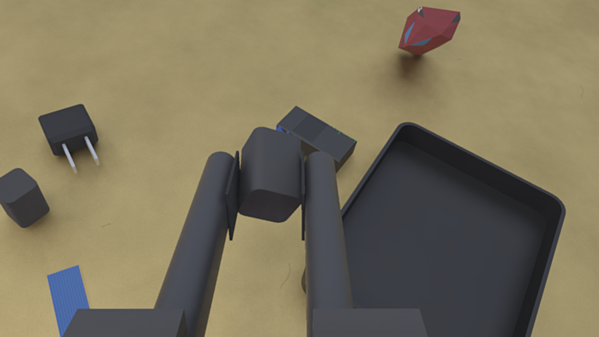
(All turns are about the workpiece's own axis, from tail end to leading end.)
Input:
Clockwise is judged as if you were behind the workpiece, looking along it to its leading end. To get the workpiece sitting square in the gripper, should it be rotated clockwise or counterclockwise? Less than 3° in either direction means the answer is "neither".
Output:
Counterclockwise
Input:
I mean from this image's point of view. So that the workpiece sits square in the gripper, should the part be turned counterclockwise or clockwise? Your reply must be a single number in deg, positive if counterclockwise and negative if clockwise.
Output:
+26
